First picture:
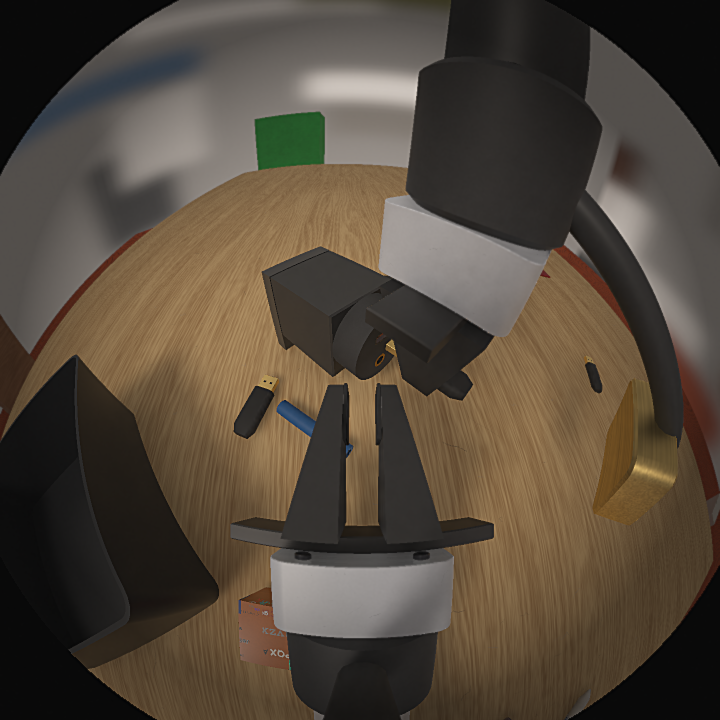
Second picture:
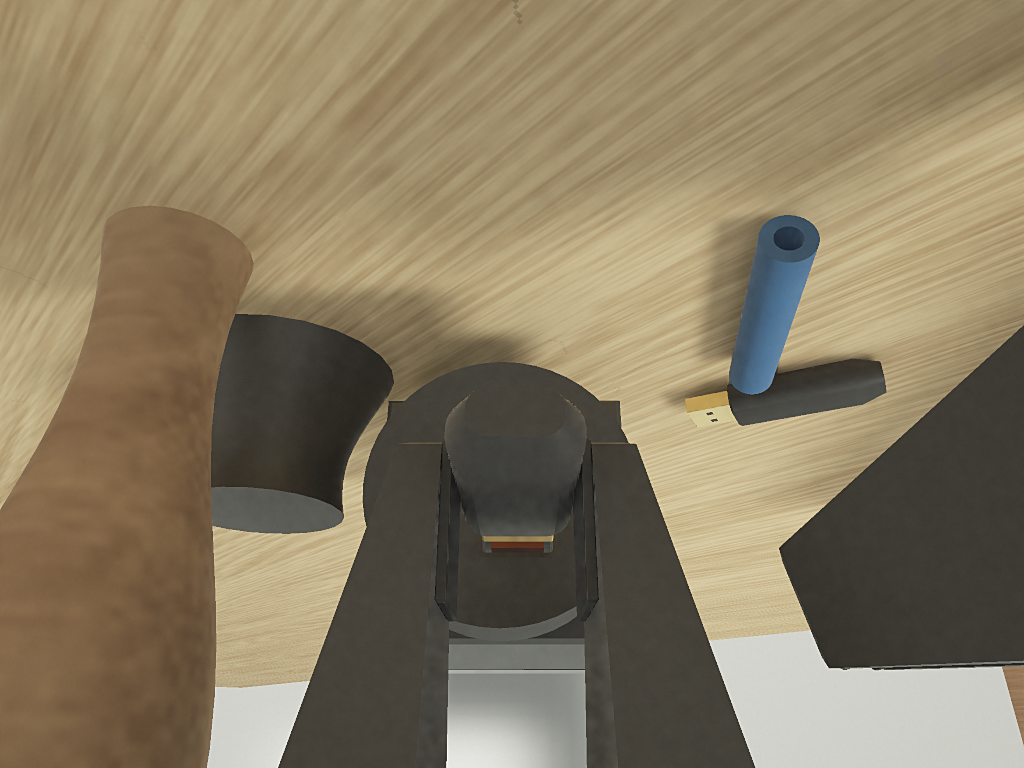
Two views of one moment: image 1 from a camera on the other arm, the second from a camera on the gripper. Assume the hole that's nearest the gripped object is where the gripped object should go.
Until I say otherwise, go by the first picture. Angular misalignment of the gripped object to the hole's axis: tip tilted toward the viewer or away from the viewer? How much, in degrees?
0°
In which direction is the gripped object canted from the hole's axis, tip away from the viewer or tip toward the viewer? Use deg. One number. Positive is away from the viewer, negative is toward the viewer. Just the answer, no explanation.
0
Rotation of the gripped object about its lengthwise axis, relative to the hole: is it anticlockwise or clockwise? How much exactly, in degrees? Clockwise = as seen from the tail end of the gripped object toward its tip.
0°
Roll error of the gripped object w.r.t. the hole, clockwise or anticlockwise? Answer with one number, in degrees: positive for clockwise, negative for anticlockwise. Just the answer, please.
0
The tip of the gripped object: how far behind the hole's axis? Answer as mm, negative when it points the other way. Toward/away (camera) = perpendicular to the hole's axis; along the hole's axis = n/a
0
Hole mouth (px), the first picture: (383, 335)
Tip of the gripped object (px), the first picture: (392, 341)
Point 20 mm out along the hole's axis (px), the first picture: (411, 354)
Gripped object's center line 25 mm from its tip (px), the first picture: (429, 365)
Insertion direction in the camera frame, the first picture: [-0.73, -0.55, 0.40]
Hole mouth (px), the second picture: (517, 538)
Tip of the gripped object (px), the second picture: (517, 529)
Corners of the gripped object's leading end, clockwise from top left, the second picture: (483, 516), (552, 516), (553, 541), (482, 542)
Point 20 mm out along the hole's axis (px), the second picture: (517, 506)
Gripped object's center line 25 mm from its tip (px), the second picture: (516, 483)
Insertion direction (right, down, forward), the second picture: [0.00, 0.44, 0.90]
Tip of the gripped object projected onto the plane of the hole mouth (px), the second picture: (517, 538)
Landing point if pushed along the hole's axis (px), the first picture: (383, 335)
